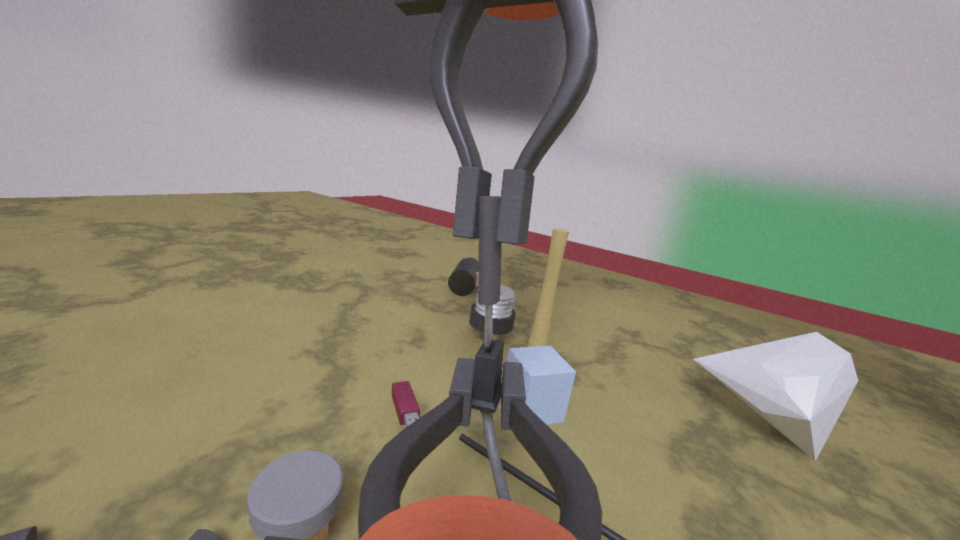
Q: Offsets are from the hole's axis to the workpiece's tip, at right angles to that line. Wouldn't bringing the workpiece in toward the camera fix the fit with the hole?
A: Yes
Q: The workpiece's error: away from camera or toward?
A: Away from the camera.
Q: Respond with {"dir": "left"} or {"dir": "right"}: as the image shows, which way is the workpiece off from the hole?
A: {"dir": "left"}
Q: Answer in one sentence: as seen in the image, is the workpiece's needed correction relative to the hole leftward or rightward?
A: Its needed correction is rightward.
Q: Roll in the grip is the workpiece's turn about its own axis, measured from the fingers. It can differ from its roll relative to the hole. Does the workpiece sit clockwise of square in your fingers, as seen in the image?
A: No
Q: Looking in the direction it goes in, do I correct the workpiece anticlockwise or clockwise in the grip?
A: clockwise
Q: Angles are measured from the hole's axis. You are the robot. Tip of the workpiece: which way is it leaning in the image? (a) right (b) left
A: a
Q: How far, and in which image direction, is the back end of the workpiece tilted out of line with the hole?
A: 2° to the left
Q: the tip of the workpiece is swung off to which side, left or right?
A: right
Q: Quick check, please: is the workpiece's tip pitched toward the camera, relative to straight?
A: Yes
